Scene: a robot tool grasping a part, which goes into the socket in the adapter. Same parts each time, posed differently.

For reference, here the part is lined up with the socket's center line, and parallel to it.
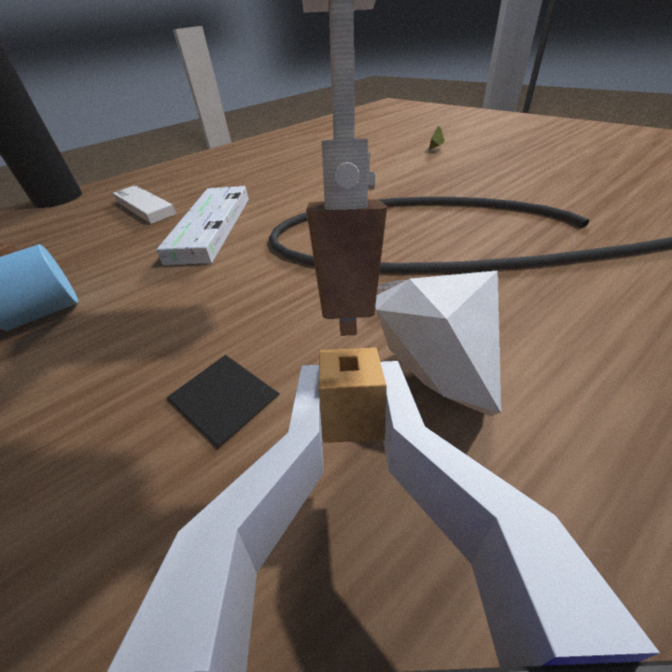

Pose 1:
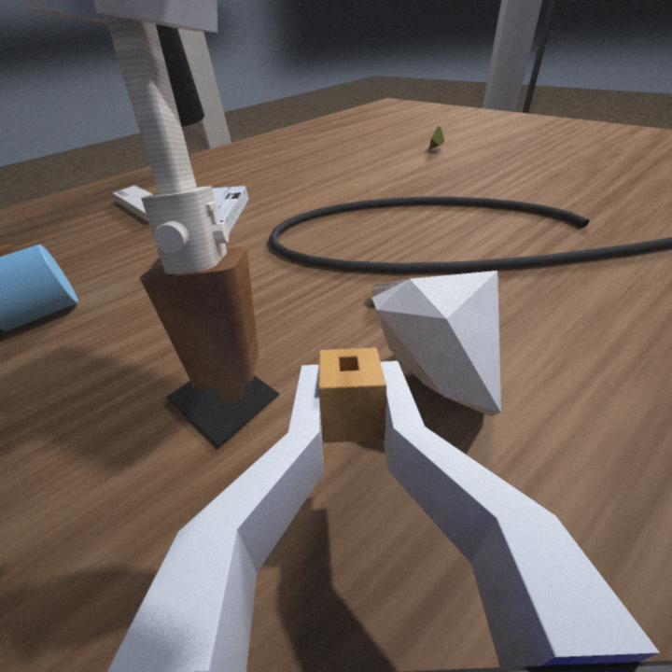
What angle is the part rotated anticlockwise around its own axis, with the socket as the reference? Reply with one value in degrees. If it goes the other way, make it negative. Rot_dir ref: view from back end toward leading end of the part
+2
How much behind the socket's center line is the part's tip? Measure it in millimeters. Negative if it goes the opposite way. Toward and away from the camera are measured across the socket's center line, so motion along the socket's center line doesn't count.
-10.9
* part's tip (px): [234, 393]
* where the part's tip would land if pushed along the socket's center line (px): [236, 403]
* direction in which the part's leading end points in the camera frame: [0.10, 0.89, 0.45]

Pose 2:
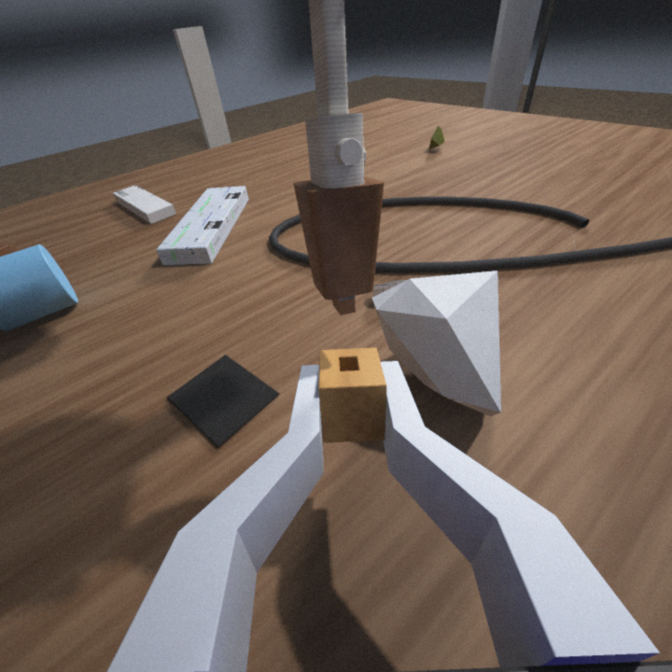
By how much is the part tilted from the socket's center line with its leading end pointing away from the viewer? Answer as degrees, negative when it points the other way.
+4
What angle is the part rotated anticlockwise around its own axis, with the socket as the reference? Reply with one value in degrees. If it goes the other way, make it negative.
+16
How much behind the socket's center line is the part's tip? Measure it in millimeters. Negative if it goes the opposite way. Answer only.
+3.1
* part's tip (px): [343, 309]
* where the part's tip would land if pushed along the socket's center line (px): [345, 356]
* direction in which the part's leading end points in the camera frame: [0.07, 0.86, 0.51]

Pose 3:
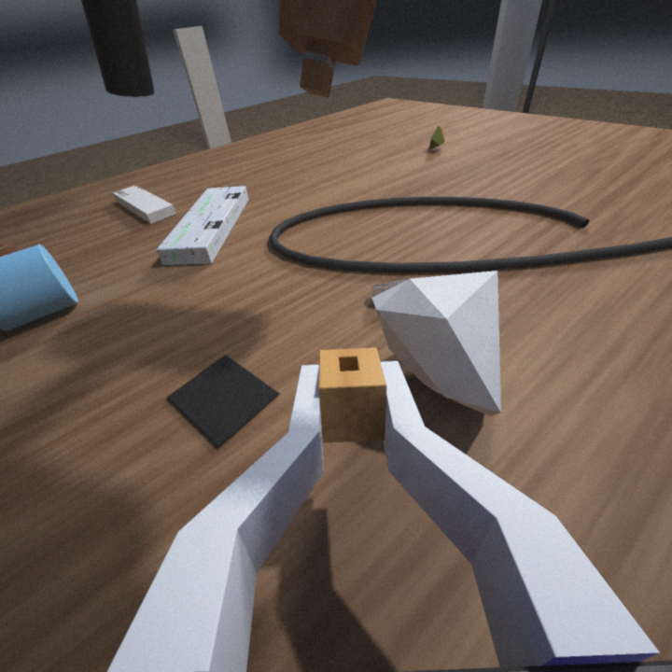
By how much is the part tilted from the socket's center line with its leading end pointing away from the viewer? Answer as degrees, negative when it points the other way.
+1
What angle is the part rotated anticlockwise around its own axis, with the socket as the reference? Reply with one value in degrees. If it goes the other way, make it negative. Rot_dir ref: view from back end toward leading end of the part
-13
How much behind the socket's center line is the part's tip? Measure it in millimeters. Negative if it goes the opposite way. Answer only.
-3.8
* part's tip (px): [315, 92]
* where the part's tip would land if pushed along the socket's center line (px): [329, 372]
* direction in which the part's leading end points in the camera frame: [-0.20, 0.87, 0.45]

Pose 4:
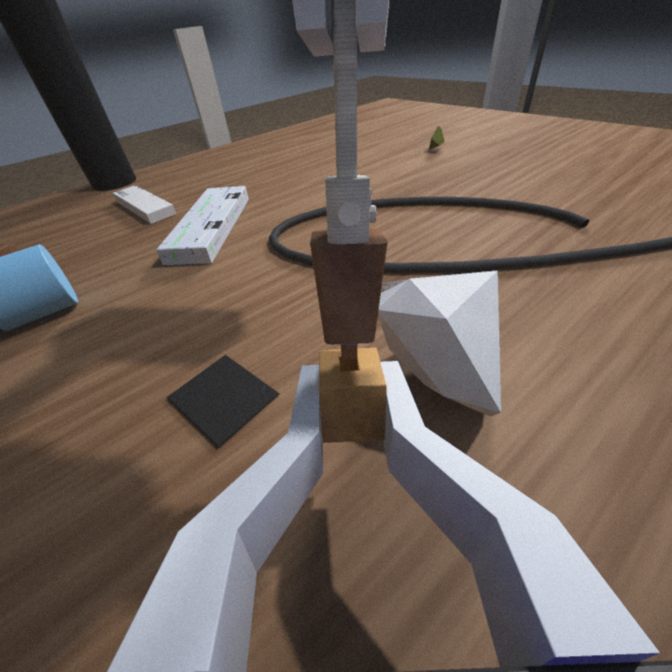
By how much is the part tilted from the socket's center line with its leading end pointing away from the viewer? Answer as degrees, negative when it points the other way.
0
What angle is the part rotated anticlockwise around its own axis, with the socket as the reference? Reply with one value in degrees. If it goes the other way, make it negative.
0
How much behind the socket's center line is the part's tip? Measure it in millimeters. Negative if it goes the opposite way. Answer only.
0.0
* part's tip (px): [348, 353]
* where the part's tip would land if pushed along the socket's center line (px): [348, 363]
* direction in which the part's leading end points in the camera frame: [0.04, 0.89, 0.45]

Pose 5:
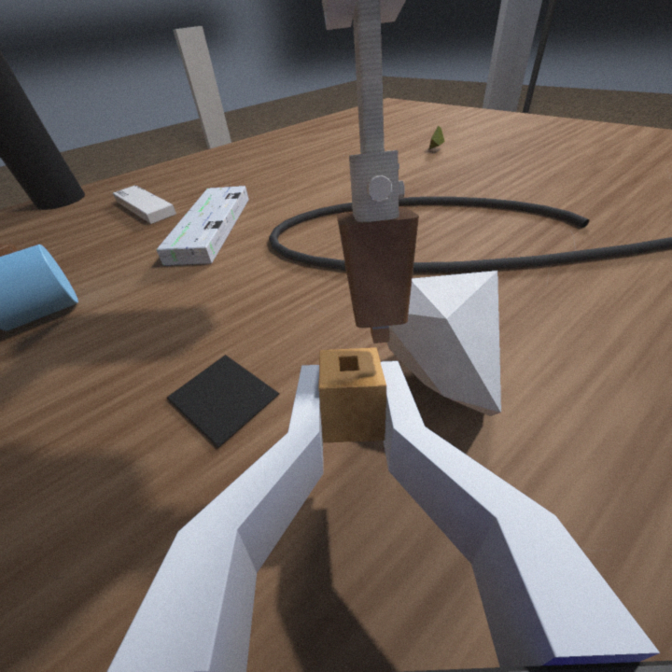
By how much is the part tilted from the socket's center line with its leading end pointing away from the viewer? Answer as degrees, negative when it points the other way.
0
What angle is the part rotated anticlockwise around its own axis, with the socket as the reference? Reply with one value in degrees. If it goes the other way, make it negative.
0
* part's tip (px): [379, 337]
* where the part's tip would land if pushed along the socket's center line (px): [379, 362]
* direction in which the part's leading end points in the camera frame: [0.10, 0.89, 0.45]

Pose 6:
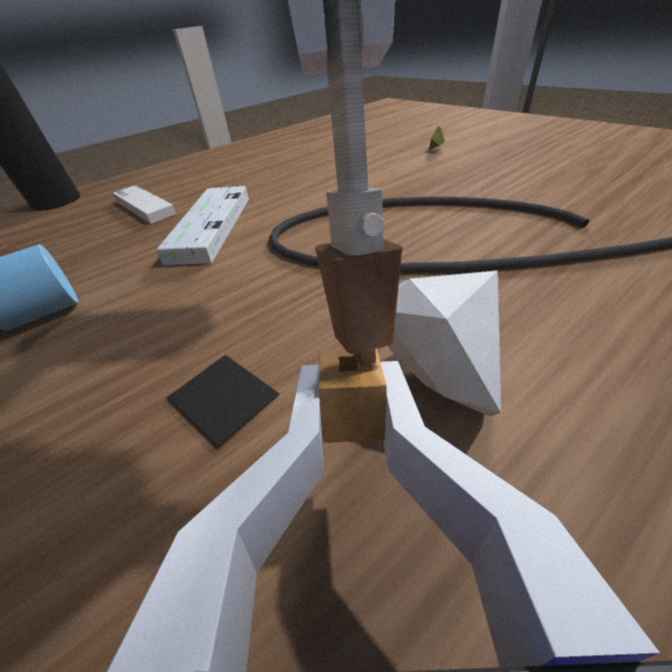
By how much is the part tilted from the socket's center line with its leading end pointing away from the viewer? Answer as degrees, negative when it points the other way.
0
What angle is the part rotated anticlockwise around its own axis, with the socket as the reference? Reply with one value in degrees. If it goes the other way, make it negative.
+18
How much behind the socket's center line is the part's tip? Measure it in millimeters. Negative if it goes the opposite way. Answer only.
+1.1
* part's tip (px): [364, 359]
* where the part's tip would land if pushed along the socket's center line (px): [364, 360]
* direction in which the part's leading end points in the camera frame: [0.10, 0.89, 0.45]
